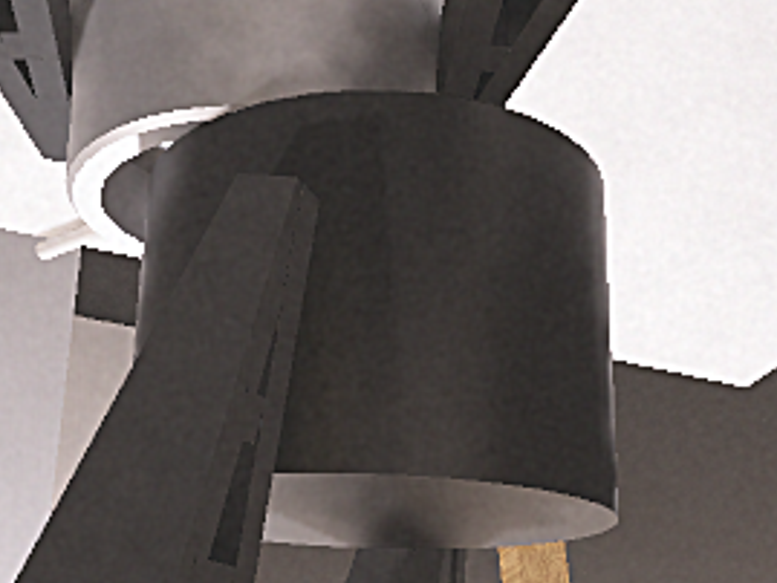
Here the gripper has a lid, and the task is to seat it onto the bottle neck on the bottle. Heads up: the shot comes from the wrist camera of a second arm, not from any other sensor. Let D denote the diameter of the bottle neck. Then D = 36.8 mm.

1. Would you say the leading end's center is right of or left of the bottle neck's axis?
right

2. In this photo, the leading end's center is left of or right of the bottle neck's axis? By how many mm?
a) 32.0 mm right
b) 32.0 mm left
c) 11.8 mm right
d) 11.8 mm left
c

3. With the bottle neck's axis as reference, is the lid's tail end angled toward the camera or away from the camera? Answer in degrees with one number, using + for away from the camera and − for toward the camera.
1

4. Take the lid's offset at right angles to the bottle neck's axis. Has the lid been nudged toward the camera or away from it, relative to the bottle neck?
Toward it

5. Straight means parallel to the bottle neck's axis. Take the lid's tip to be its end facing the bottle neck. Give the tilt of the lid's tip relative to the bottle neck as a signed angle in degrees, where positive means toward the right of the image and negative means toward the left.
+2°

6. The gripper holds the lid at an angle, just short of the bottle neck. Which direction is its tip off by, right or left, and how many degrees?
Right, 2 degrees

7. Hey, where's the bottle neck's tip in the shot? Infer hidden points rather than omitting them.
(251, 207)

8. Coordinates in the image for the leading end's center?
(371, 203)

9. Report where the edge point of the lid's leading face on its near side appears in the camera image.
(386, 87)

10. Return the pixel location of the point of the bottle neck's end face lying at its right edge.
(428, 207)

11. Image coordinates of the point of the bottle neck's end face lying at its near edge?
(241, 117)

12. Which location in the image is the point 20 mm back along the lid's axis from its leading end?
(366, 403)

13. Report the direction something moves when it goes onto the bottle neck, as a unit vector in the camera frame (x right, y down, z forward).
[0.02, -0.95, 0.30]

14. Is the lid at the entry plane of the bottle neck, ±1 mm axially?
yes

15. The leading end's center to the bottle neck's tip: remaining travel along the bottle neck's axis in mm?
1.0 mm

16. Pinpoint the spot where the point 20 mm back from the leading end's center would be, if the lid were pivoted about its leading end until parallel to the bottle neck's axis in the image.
(374, 402)

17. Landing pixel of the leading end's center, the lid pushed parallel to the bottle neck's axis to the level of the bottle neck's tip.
(371, 194)

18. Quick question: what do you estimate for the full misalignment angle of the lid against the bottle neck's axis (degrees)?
2 deg
